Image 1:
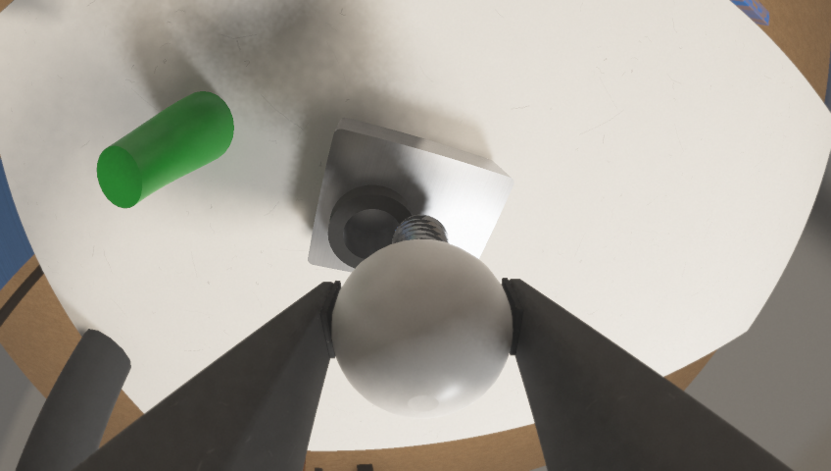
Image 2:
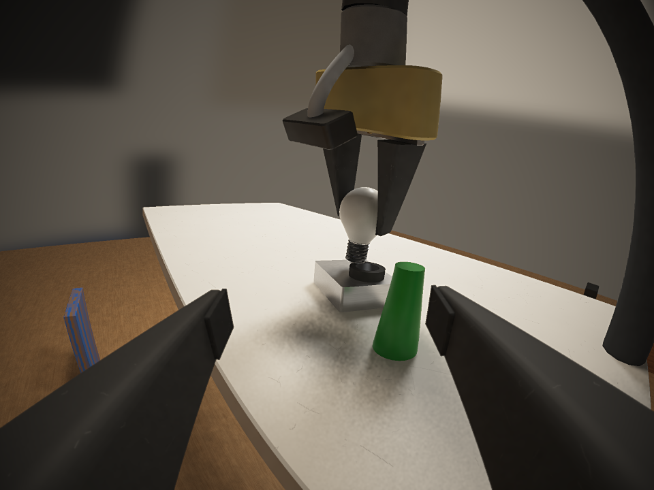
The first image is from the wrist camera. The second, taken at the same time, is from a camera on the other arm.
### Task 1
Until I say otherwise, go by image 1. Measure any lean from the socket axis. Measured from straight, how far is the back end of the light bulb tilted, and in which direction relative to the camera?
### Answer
4°, toward the camera
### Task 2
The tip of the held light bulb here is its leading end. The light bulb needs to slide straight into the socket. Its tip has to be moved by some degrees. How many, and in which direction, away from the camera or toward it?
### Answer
4 degrees, toward the camera.
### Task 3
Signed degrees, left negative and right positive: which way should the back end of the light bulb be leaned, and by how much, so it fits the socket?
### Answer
+8°
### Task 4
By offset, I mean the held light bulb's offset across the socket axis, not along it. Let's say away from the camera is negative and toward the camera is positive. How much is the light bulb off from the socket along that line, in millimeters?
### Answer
-4.8 mm
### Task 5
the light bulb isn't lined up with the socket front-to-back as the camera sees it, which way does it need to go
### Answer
forward, toward the camera
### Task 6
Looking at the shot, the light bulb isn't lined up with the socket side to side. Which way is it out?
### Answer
Right
